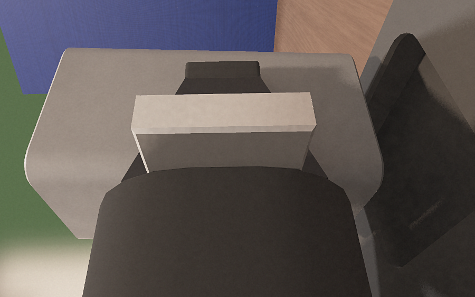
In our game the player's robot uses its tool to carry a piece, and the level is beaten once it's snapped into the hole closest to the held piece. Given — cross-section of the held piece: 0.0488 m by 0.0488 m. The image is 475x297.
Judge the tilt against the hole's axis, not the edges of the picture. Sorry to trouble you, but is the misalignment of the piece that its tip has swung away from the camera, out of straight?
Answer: No
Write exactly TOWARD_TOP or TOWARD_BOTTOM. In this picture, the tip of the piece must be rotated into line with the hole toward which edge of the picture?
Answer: TOWARD_TOP
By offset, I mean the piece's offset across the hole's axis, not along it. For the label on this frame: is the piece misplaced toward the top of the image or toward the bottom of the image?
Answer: Top
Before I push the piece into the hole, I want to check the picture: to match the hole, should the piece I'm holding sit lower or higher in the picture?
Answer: lower
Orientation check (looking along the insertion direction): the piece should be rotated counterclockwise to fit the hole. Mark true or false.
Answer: True
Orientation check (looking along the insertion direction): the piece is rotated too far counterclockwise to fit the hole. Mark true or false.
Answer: False
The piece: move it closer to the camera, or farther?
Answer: Closer
